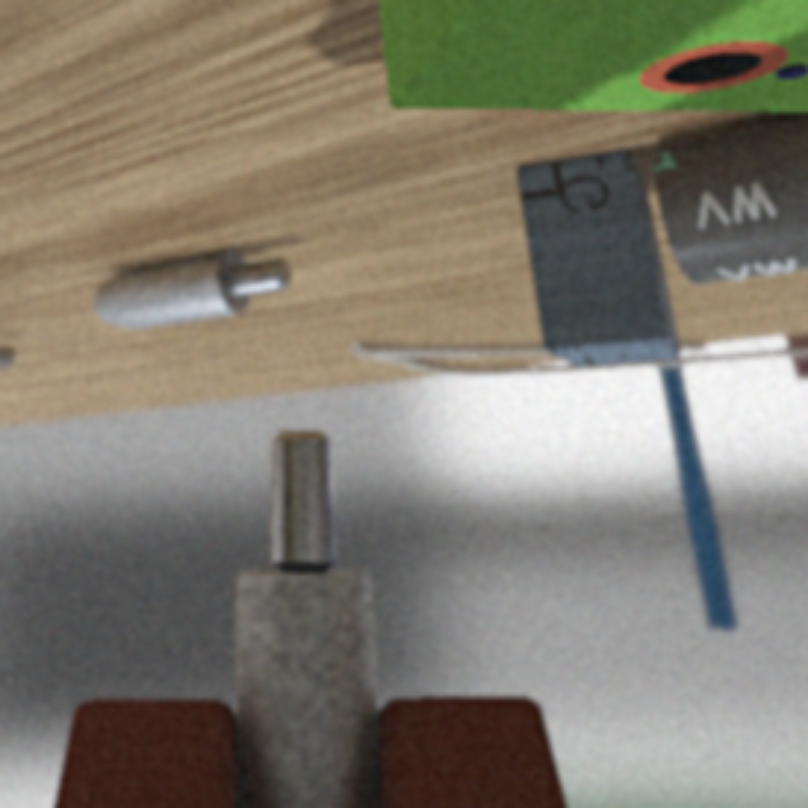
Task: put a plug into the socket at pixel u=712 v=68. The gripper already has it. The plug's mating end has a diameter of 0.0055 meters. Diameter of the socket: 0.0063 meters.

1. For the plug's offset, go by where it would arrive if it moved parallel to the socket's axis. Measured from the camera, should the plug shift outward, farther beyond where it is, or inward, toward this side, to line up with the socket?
Inward
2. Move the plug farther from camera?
No
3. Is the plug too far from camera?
Yes
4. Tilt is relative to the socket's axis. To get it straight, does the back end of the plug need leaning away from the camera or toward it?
Away from the camera
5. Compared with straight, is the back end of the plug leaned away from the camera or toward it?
Toward the camera
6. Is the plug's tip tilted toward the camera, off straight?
No.
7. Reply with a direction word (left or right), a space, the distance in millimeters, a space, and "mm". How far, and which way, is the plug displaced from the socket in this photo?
left 35 mm
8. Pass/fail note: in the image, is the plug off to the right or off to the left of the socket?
Off to the left
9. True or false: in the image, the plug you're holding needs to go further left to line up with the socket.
False
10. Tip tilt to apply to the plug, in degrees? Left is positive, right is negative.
+2°
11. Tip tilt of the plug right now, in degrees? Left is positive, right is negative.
-2°
